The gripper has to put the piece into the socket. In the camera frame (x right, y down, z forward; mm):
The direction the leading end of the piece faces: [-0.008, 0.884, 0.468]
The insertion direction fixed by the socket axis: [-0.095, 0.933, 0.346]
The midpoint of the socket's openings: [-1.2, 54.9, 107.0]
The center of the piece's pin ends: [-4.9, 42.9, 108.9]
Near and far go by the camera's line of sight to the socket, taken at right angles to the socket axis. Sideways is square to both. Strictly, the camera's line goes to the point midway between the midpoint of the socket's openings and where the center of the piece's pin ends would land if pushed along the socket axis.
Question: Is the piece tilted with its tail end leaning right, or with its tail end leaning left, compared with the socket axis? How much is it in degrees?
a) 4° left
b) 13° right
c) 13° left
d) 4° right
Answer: a
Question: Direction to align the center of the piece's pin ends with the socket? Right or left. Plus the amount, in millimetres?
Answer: right, 5 mm
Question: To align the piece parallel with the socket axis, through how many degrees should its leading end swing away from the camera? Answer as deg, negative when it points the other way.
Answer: -8
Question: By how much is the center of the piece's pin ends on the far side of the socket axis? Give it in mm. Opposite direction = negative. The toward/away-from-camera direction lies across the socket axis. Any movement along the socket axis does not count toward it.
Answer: +6
